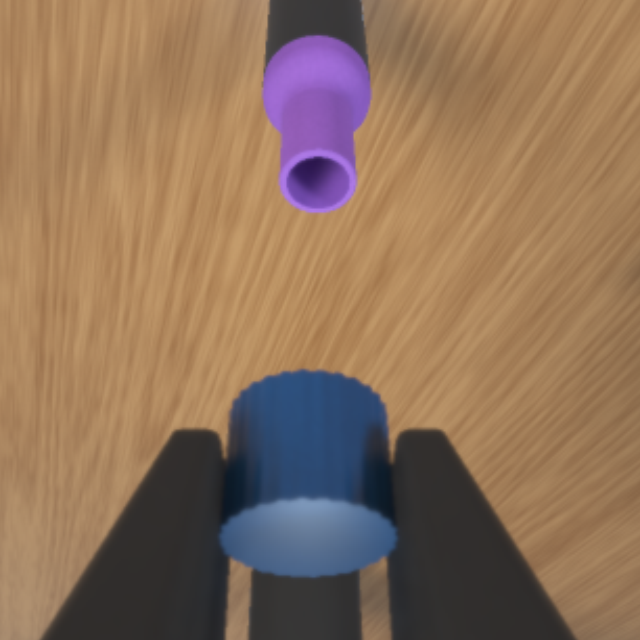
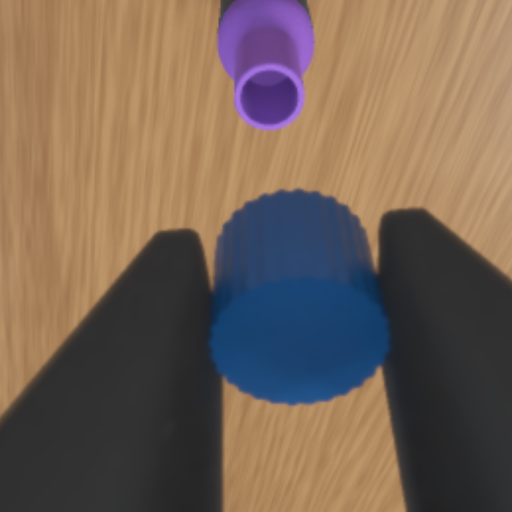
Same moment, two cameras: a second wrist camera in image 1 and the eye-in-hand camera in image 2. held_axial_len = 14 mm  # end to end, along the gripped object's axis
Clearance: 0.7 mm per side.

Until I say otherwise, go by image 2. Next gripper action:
Shift the gripped object 1 mm to the left. Then slide it straight on.
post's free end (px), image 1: [318, 183]
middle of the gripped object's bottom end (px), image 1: [308, 417]
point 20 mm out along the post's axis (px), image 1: [319, 279]
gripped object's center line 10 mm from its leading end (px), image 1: [308, 501]
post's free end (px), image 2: [269, 98]
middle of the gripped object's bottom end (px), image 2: [291, 254]
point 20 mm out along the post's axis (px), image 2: [273, 160]
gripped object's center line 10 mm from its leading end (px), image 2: [297, 315]
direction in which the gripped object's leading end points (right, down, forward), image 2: [-0.01, -0.63, 0.78]
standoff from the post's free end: 41 mm
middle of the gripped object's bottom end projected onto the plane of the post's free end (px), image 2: [278, 97]
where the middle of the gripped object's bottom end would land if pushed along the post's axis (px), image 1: [308, 183]
